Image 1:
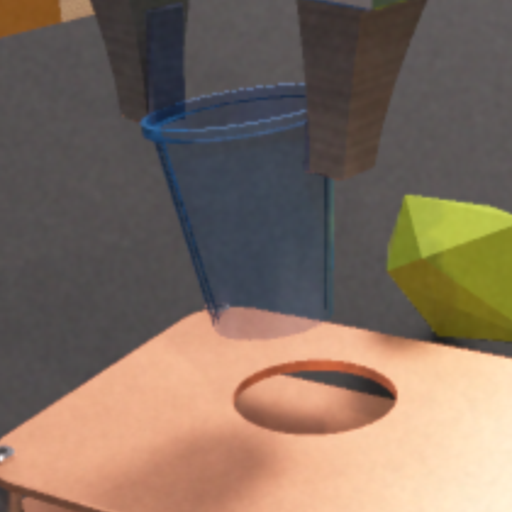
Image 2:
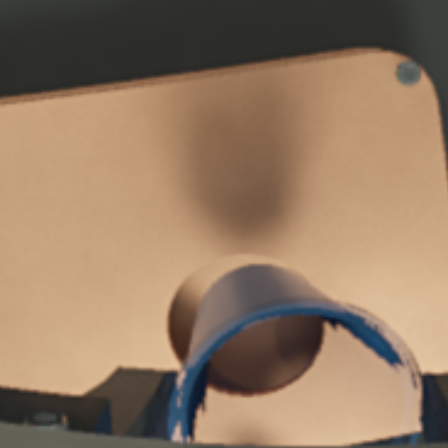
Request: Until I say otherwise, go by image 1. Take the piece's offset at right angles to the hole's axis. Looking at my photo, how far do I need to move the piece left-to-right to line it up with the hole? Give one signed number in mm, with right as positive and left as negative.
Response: +7.4 mm
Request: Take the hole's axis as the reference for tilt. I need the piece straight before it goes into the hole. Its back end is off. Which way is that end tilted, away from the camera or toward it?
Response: Away from the camera.
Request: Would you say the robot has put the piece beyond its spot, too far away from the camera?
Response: No
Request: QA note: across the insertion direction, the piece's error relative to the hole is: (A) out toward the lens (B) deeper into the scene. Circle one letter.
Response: A
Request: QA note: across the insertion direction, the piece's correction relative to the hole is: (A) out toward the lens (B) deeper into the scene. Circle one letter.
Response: B
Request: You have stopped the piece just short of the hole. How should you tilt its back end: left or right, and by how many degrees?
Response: Right, 6°
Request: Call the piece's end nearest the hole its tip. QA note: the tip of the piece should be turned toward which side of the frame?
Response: Left
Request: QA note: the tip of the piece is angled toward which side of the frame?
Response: Right
